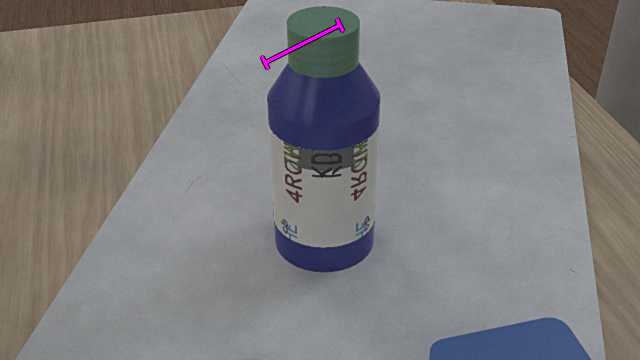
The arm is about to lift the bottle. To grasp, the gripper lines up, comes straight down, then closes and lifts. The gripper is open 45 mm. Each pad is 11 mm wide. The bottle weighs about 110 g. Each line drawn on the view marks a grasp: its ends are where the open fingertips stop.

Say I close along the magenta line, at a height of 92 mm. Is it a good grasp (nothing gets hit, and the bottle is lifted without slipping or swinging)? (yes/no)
no

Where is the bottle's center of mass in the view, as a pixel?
[324, 154]
